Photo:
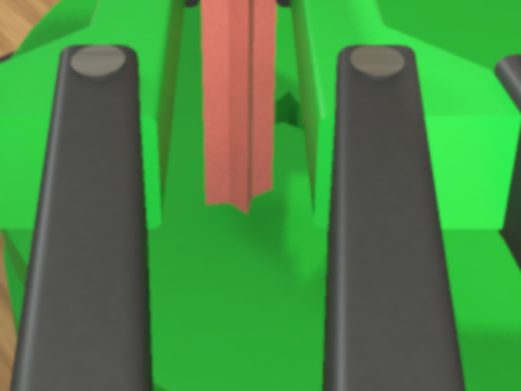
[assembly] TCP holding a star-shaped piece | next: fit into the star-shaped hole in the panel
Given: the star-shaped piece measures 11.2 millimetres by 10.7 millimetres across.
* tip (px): [235, 191]
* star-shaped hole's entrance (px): [285, 110]
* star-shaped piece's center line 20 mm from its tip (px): [235, 90]
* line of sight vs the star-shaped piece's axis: 47.3°
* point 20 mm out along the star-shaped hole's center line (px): [288, 20]
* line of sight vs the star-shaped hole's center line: 52.3°
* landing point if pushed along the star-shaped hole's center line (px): [235, 202]
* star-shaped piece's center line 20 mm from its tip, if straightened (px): [235, 90]
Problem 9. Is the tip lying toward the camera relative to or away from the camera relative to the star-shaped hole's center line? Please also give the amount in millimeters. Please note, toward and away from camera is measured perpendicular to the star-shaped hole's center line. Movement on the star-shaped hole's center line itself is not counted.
24 mm toward
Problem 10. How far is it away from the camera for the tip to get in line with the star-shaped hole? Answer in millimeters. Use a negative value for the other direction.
24
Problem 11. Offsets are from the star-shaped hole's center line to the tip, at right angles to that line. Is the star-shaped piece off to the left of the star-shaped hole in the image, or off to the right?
It's off to the left.
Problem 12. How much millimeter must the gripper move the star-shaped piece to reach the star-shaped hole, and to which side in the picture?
9 mm to the right
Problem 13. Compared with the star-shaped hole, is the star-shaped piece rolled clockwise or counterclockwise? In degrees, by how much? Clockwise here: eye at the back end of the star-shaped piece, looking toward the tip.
9.2° clockwise
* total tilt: 0.0°
